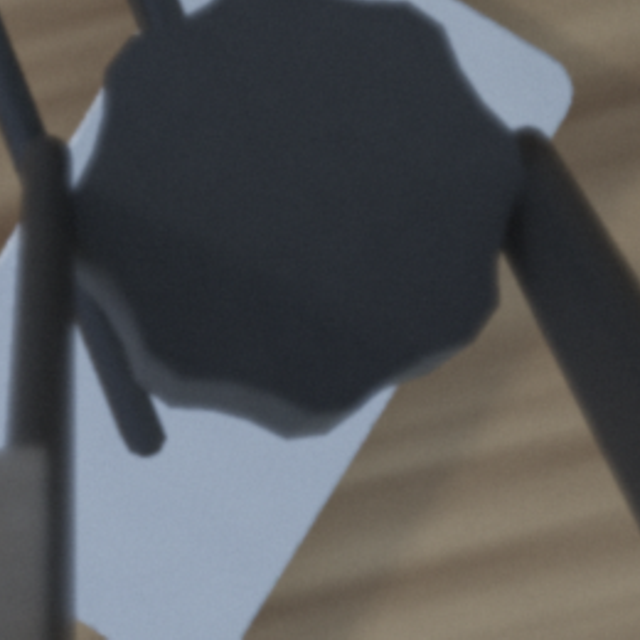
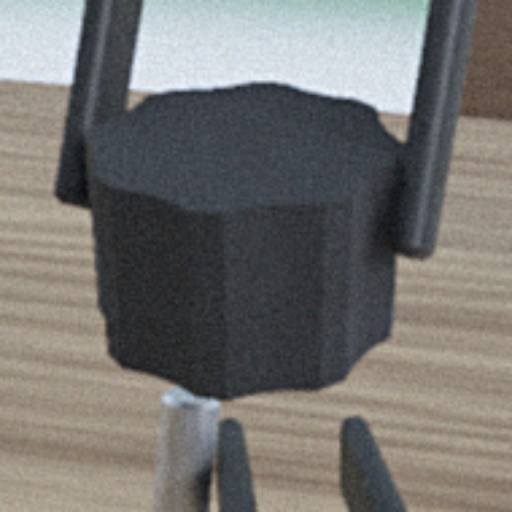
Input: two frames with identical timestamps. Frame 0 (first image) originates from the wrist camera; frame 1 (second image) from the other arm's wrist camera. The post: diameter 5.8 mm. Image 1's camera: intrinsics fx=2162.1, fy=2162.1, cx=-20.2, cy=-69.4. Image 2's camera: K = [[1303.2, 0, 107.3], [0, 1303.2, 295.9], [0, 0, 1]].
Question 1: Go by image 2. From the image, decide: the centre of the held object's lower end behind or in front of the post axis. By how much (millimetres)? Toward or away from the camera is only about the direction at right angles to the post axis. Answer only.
in front, 4.9 mm
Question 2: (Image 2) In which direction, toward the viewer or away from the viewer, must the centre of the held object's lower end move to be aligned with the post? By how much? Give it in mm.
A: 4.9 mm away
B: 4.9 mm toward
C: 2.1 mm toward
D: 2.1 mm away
A
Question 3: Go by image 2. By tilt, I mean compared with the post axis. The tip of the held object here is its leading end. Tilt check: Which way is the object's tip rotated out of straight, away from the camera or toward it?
The tip is rotated 16° away from the camera.
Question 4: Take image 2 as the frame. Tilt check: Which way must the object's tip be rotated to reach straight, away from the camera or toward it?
The tip must be rotated 16° toward the camera.
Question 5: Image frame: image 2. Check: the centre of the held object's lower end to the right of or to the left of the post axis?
right
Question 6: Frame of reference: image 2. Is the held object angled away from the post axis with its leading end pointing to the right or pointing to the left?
right
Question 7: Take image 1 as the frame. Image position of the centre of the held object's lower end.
[272, 236]
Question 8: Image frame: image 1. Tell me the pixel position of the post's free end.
[336, 266]
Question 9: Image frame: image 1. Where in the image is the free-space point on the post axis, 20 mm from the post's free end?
[373, 311]
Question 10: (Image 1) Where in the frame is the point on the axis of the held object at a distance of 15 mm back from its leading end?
[293, 194]
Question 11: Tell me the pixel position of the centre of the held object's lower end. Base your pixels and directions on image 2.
[242, 318]
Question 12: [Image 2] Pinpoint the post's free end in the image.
[191, 394]
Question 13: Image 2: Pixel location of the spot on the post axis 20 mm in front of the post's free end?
[209, 194]
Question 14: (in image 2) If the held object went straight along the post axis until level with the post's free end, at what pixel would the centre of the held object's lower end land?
[233, 416]
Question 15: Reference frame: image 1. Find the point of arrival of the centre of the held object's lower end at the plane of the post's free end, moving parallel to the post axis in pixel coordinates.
[260, 219]
